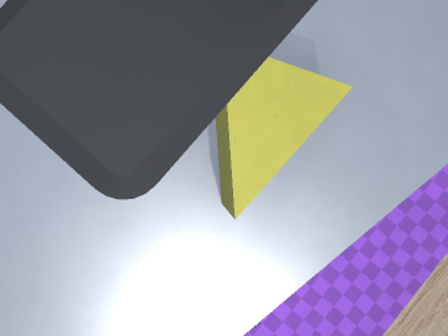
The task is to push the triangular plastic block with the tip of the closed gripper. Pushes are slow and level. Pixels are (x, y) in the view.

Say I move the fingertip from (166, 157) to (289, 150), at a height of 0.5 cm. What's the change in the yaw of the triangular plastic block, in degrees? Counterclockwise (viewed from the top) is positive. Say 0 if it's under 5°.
58
